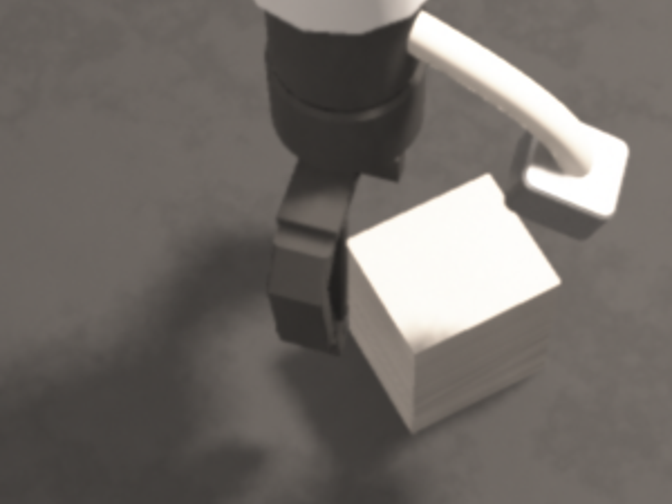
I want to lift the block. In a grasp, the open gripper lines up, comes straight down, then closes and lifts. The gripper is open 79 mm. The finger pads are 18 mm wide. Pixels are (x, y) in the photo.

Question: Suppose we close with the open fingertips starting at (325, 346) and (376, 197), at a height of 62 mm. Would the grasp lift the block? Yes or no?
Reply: No
